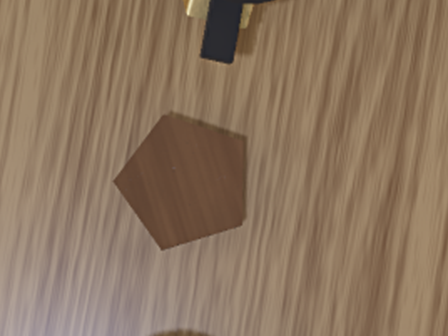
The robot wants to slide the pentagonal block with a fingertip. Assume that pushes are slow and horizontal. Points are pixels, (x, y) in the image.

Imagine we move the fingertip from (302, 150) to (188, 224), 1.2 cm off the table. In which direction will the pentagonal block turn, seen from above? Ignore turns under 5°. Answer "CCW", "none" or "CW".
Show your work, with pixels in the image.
In the image, it goes mostly left.
The center of mass is at (184, 183).
The push's line passes below the center of mass.
Pushing left, below the center of mass, turns it clockwise.
Answer: CW
